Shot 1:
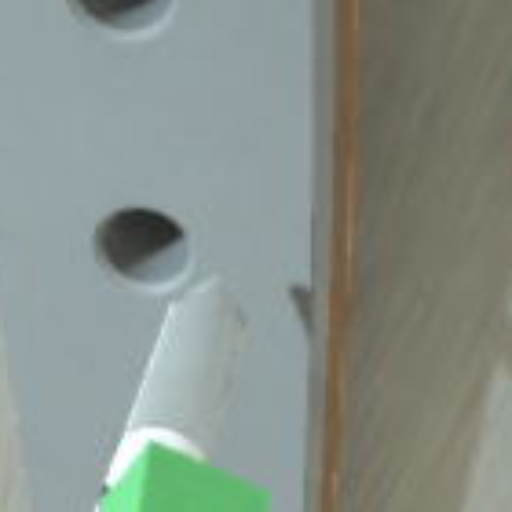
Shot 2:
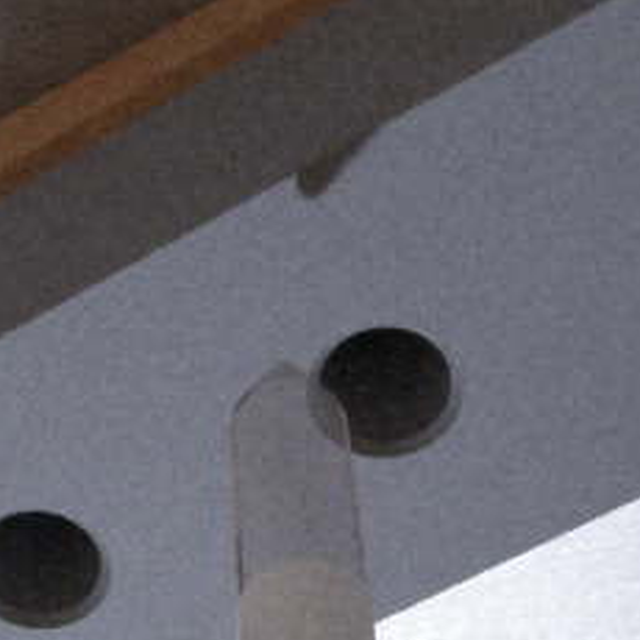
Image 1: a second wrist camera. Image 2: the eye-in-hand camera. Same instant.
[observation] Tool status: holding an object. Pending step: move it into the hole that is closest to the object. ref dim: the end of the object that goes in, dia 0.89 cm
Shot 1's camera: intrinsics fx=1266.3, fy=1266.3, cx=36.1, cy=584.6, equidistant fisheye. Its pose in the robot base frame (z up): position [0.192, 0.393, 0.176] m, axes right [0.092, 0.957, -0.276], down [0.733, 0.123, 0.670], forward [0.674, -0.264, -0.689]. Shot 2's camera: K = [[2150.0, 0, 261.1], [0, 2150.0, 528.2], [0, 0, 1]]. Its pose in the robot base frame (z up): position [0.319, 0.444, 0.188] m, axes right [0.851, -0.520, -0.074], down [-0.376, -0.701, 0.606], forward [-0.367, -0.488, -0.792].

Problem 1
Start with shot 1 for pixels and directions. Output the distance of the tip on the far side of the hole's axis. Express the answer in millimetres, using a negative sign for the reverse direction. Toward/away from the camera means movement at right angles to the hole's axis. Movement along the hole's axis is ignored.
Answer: -7

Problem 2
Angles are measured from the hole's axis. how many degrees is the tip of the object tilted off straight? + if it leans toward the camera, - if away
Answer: +2.0°

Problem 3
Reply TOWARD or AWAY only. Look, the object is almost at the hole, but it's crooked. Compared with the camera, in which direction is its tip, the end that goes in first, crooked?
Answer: TOWARD

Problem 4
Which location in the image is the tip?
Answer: (219, 283)

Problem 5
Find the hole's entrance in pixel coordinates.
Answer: (144, 251)

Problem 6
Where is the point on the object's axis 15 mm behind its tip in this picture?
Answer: (193, 364)

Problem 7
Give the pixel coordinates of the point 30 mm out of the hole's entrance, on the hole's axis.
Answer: (86, 402)

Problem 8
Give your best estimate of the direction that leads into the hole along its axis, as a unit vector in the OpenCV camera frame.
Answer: [0.27, -0.73, 0.63]

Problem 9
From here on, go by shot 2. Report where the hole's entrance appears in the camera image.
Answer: (385, 391)

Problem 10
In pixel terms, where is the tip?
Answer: (283, 373)

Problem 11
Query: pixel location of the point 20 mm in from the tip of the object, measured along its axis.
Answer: (296, 522)

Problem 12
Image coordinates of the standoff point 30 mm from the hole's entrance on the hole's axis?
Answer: (405, 609)

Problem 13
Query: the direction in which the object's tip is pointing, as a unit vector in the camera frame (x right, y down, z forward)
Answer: [-0.04, -0.58, 0.82]

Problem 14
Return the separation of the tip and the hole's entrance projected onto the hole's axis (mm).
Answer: 10

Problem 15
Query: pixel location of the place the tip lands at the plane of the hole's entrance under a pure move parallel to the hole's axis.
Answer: (282, 307)

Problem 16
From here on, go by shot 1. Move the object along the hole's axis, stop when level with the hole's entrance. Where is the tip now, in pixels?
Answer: (233, 235)

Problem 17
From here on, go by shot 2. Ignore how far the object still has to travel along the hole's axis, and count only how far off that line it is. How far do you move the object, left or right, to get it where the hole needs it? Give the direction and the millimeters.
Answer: 8 mm right

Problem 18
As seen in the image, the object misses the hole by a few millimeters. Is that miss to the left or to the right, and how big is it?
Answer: To the left, 8 mm

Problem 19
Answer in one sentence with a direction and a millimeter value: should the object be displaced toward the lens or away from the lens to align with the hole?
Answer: It should be displaced 9 mm away from the lens.

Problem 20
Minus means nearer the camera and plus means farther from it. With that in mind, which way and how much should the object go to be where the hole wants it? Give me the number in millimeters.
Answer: +9 mm
